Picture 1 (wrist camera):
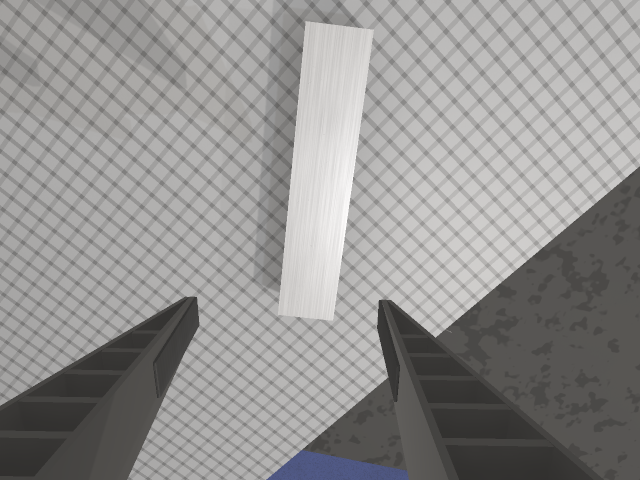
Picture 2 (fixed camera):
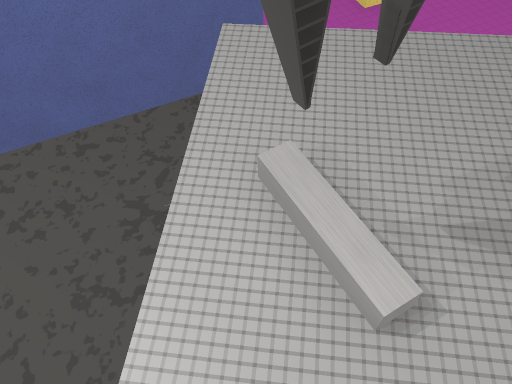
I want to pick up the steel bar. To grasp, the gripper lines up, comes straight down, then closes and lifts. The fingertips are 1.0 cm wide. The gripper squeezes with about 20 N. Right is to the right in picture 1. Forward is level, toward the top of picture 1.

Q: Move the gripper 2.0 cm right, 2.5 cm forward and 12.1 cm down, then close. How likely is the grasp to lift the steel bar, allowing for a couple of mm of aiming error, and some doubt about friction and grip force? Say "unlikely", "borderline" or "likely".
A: borderline

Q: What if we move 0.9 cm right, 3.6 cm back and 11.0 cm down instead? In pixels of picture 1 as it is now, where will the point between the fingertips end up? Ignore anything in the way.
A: [319, 276]

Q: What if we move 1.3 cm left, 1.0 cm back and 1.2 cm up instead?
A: [239, 362]
